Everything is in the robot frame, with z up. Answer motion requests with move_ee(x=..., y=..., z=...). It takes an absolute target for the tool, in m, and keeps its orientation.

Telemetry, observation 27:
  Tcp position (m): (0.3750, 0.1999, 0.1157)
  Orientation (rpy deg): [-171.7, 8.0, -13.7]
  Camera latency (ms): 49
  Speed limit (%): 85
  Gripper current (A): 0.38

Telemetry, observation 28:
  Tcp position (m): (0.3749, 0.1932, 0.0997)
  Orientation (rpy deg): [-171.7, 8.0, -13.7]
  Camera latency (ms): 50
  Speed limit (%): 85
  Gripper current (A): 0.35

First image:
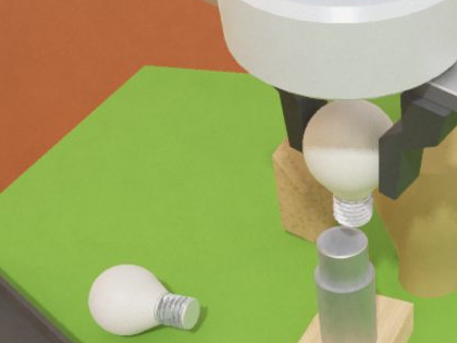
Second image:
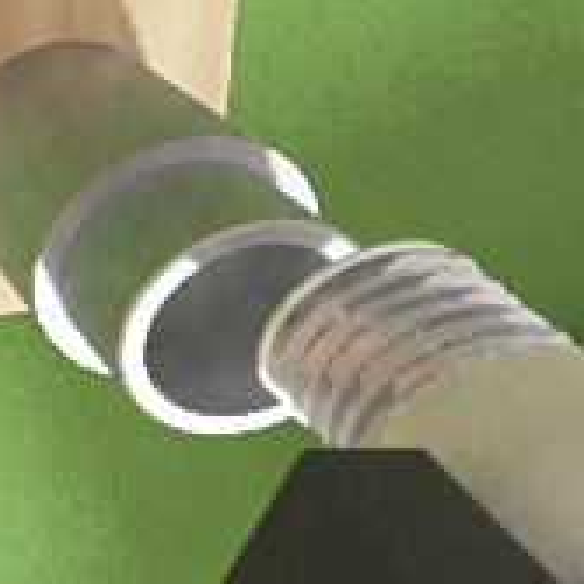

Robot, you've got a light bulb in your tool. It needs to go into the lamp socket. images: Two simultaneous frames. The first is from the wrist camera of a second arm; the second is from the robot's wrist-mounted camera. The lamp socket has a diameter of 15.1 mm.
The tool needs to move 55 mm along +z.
move_ee(x=0.3749, y=0.1932, z=0.1547)
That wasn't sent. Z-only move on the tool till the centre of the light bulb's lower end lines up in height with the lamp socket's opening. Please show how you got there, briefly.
Now at (0.3749, 0.1932, 0.0997)
Move by (0.0000, 0.0000, -0.0093)
x: 0.3749 + 0.0000 = 0.3749
y: 0.1932 + 0.0000 = 0.1932
z: 0.0997 - 0.0093 = 0.0904
Final answer: move_ee(x=0.3749, y=0.1932, z=0.0904)
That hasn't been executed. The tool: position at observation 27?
(0.3750, 0.1999, 0.1157)
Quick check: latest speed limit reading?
85%
